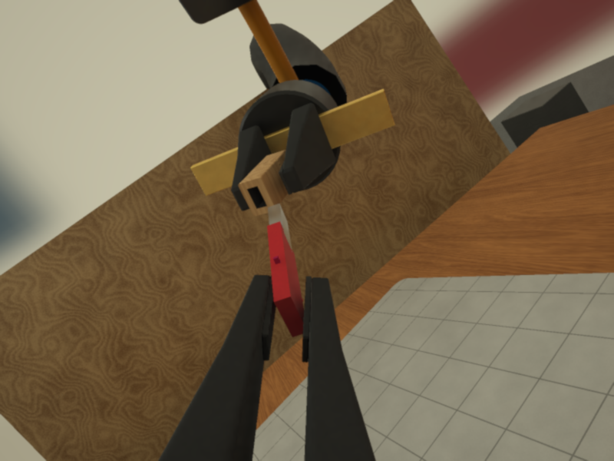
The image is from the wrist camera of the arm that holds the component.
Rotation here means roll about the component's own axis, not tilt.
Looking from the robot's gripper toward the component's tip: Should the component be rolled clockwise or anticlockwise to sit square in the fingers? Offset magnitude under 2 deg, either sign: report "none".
Clockwise
